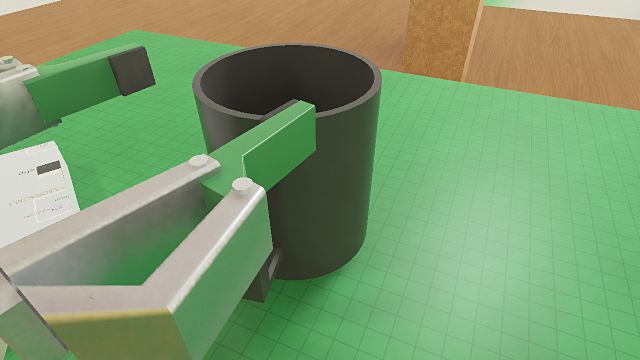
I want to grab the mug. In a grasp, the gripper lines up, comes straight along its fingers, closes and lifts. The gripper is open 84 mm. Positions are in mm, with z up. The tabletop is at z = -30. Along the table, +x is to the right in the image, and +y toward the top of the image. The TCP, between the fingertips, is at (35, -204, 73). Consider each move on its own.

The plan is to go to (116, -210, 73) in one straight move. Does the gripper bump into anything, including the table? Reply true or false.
true

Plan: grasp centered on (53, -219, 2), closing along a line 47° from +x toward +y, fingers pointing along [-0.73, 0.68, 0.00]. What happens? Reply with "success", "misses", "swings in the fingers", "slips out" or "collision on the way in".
collision on the way in

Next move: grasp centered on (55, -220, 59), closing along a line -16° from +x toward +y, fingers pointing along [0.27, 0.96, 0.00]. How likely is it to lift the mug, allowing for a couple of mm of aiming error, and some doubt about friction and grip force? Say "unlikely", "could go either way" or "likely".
likely
